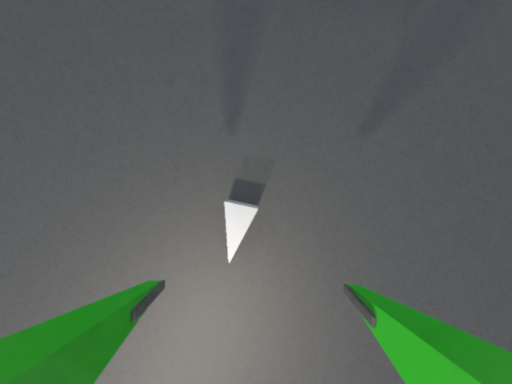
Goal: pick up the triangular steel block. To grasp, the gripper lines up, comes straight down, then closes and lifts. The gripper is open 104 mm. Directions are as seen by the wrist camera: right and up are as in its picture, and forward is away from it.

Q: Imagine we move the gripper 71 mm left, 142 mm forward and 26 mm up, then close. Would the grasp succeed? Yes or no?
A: No
